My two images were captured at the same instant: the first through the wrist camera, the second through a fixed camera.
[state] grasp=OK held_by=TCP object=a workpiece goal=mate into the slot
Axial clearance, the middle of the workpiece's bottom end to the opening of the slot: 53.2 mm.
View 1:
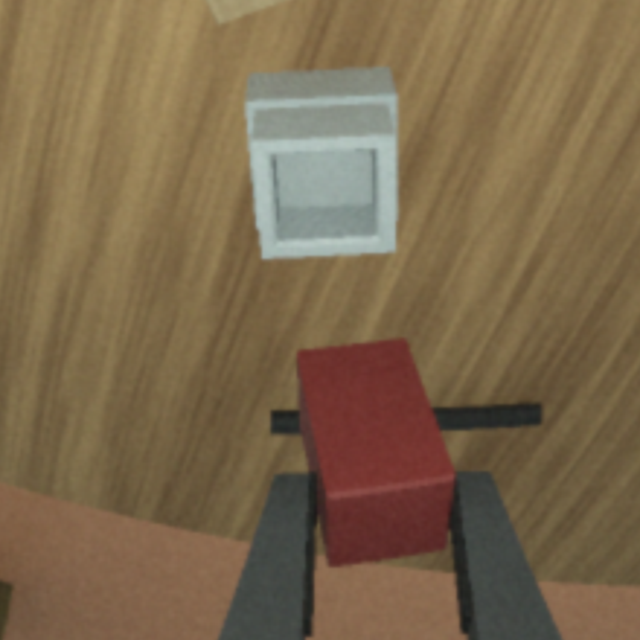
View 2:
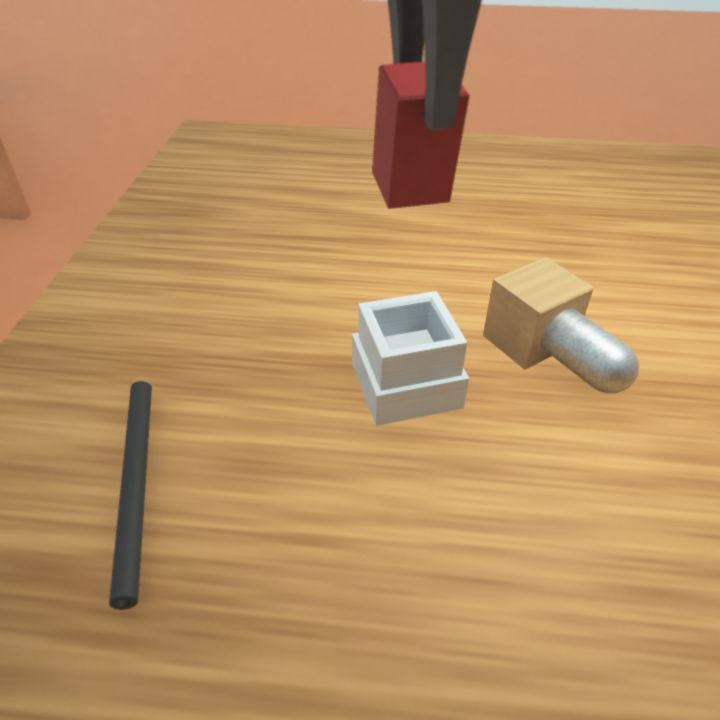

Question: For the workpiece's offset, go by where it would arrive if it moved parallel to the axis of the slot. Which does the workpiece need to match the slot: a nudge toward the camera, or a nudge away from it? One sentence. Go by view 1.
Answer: It needs a nudge toward the camera.
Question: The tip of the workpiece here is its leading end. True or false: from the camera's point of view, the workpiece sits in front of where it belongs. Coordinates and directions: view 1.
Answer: False
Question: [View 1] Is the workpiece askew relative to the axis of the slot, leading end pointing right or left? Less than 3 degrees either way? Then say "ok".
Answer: Left
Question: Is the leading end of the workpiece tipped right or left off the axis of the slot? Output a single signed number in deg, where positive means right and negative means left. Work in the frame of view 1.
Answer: -7
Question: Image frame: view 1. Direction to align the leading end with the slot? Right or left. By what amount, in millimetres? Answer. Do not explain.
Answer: Left, 2 mm
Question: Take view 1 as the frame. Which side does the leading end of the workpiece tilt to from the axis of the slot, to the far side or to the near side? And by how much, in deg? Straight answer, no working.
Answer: 0 degrees
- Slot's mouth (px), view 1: [326, 199]
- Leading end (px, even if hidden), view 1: [350, 381]
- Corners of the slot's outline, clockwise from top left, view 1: [271, 157], [376, 152], [377, 238], [278, 243]
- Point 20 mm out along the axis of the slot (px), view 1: [329, 251]
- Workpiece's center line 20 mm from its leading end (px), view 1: [373, 465]
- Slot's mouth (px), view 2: [410, 322]
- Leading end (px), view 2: [409, 188]
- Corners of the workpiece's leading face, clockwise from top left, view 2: [374, 174], [429, 169], [447, 202], [389, 209]
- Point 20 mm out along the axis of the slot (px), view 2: [414, 275]
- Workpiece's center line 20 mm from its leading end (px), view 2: [417, 124]
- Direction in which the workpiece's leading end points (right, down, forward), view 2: [-0.04, 0.65, 0.76]
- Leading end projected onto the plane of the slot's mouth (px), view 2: [400, 328]
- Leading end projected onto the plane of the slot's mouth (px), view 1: [337, 215]
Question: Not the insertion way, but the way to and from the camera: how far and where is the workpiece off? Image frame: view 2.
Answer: 4 mm too close to the camera
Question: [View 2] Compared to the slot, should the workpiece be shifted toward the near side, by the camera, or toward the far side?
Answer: Toward the far side, 4 mm.
